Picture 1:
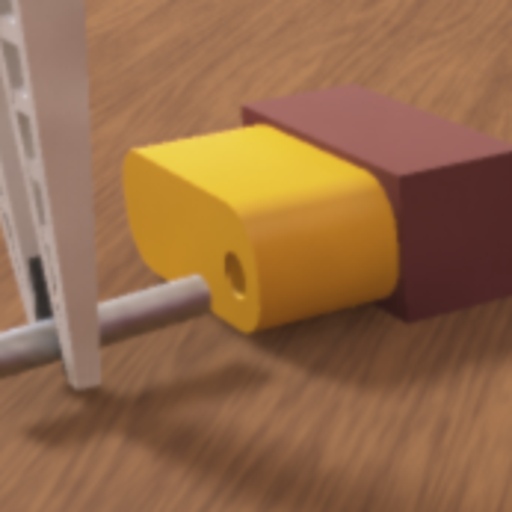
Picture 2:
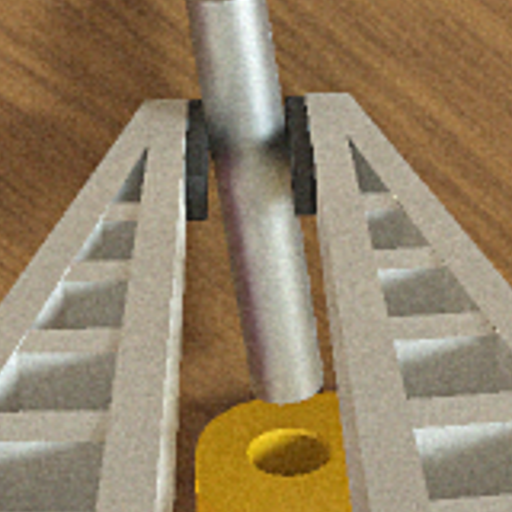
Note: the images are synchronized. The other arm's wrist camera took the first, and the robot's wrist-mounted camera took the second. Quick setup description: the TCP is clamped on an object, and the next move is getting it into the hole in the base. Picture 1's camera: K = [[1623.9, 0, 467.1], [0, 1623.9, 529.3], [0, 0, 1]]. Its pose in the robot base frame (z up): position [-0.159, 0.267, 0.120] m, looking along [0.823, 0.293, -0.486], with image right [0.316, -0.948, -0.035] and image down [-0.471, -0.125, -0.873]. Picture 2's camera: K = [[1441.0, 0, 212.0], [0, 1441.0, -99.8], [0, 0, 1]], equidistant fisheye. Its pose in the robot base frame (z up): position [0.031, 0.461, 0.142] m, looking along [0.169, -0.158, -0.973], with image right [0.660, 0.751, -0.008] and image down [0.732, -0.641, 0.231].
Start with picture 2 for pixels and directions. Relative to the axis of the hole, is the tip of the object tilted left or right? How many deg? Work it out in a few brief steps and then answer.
Tip at (287, 384)
30 mm back along its center line: (246, 128)
If it were straight, that would be at (280, 126)
The difference has a component of 34.0 px left
At about 10.19 px/mm, that's 34.0 / 10.19 = 3.3 mm
Its back end leans asin(3.3 / 30) = 6° that way, so its tip points right
=> 6° right
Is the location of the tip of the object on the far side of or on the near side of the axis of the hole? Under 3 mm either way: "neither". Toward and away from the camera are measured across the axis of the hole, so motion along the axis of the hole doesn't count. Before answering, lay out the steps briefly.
Picture 2: tip at (287, 384), hole at (289, 451)
Picture 1: tip at (201, 294), hole at (235, 275)
Let g be the gap along the axis, d the offset away from picture 2's camera, and s the offset to the right in picture 2
s ≈ 0.0 mm
In picture 2 it looks 7.3 mm out along the axis: 0.82 g + 0.58 d = 7.3
In picture 1 it looks 2.1 mm across the axis (down is positive): 0.92 d - 0.39 s = 2.1
Solving: g = 7.3 mm, d = 2.3 mm
=> neither
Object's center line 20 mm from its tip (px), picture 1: (106, 323)
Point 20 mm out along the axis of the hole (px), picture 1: (137, 298)
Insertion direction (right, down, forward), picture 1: [0.84, -0.29, 0.46]
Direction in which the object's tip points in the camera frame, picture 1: [0.77, -0.34, 0.53]
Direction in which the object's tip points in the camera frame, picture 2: [0.16, 0.96, 0.22]
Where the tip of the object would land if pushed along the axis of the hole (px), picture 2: (289, 439)
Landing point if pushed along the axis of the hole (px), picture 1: (236, 286)
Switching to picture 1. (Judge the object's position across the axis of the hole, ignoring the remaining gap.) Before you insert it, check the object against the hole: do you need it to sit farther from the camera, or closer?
Closer
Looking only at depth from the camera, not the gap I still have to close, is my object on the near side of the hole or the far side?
It's on the far side.
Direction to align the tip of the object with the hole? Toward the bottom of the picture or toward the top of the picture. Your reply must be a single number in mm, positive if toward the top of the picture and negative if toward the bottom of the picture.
+2.1
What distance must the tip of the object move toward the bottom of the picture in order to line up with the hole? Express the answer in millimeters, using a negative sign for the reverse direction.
-2.1
